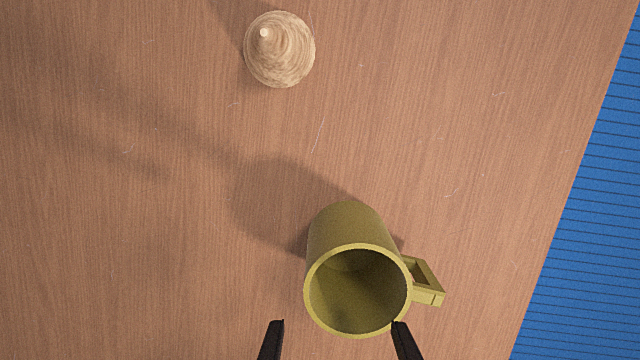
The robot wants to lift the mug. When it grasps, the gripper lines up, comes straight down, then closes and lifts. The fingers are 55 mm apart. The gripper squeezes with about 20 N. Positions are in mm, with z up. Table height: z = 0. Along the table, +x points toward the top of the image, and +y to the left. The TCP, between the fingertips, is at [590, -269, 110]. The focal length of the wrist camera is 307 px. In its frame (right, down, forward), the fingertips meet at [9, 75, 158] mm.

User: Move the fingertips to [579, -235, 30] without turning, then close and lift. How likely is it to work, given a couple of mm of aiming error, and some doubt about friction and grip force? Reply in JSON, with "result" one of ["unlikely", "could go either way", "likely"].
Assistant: {"result": "likely"}

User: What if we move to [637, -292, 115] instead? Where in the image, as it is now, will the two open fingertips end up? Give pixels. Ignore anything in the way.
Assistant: [330, 246] and [449, 247]

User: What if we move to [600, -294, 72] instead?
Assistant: [330, 268] and [417, 269]

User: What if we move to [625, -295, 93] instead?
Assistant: [334, 247] and [435, 248]

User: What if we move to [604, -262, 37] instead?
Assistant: [285, 238] and [360, 239]
